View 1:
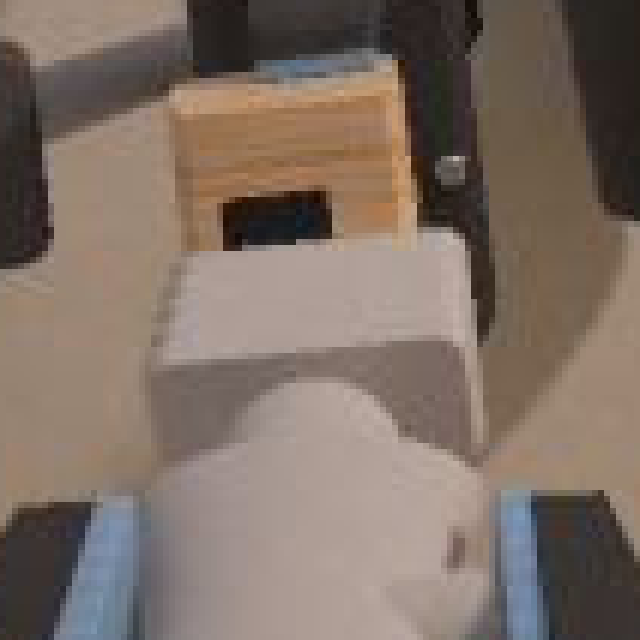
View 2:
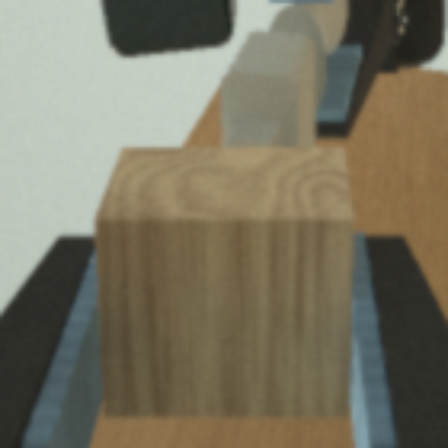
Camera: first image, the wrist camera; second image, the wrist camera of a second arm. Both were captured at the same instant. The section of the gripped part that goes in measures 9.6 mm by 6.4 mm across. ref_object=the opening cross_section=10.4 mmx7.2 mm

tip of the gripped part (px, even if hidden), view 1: [326, 274]
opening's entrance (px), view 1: [277, 231]
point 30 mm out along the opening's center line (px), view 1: [263, 322]
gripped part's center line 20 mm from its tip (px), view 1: [314, 401]
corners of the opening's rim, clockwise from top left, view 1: [218, 201], [327, 187], [337, 262], [227, 276]
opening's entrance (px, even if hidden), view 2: [243, 212]
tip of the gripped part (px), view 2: [250, 170]
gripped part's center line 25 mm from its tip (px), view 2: [285, 87]
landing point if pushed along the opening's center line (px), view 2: [243, 248]
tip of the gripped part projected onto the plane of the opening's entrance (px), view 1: [327, 225]
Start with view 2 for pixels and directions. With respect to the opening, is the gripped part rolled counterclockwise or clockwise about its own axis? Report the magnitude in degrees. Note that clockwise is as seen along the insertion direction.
0 degrees
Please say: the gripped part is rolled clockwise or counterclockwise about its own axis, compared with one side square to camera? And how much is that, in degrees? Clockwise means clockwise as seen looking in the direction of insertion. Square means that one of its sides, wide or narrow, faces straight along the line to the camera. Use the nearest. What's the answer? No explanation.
21 degrees clockwise
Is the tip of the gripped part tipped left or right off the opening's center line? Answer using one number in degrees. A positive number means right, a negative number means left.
-11
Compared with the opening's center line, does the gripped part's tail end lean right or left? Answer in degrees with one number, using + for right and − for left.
11
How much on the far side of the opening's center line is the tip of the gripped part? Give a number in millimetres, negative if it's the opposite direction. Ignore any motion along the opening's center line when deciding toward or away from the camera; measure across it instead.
4.7
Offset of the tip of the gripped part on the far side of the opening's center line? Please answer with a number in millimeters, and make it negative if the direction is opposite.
4.7
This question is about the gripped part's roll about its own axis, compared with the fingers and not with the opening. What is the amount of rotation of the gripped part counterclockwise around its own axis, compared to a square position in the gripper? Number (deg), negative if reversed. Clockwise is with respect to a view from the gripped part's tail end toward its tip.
5
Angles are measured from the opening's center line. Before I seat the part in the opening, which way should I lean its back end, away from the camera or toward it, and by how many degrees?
Away from the camera, by 4 degrees.
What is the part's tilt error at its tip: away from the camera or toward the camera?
The tip is off by 4° away from the camera.
